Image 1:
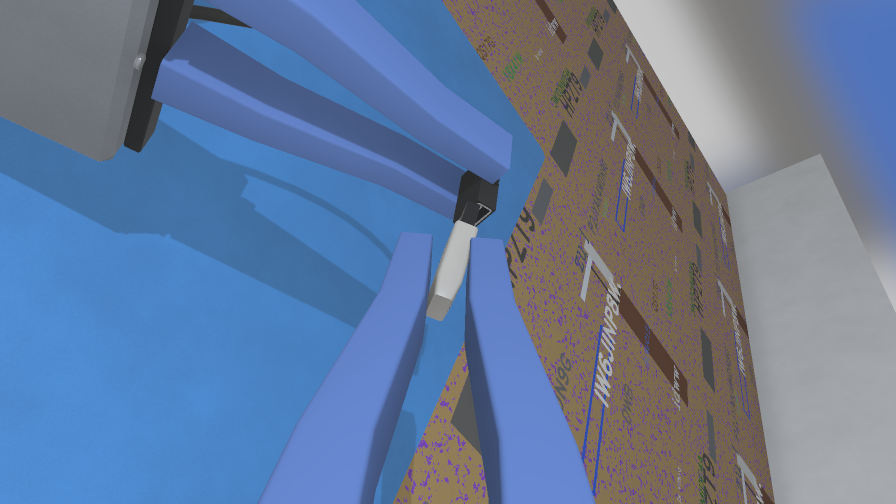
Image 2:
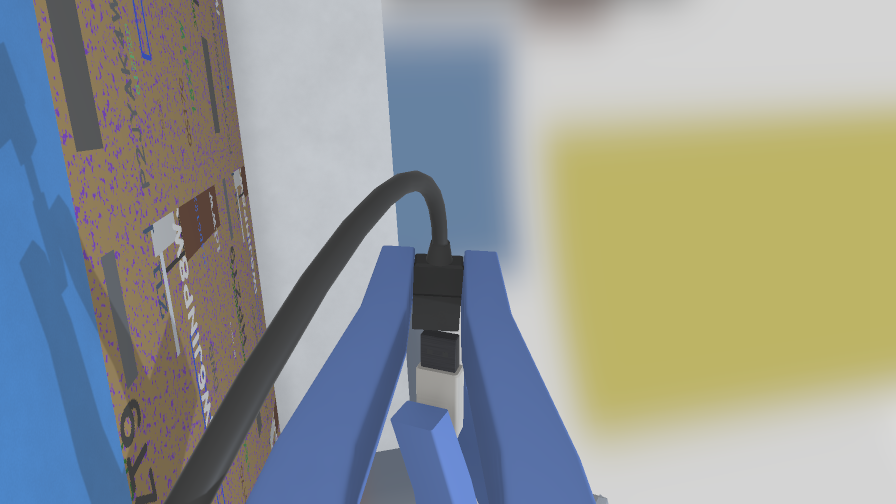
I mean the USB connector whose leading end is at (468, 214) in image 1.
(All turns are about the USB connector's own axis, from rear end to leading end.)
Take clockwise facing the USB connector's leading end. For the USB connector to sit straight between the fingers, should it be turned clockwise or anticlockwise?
Clockwise
